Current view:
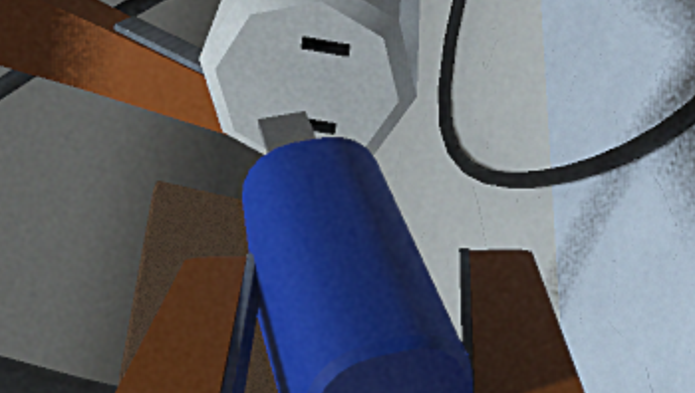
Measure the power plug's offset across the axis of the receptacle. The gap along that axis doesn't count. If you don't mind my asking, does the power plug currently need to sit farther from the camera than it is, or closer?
closer
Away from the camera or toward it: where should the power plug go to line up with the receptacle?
Toward it
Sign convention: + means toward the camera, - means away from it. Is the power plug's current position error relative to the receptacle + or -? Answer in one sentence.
The error is -.
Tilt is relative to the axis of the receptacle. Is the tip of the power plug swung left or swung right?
It's swung left.
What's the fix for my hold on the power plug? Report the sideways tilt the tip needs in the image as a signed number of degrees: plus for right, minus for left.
17.4°
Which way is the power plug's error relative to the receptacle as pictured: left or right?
Left
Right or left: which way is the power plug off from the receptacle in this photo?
It's off to the left.
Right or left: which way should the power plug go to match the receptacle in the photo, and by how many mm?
Right, 3 mm
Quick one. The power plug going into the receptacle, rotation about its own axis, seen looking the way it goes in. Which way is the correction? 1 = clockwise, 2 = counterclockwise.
1
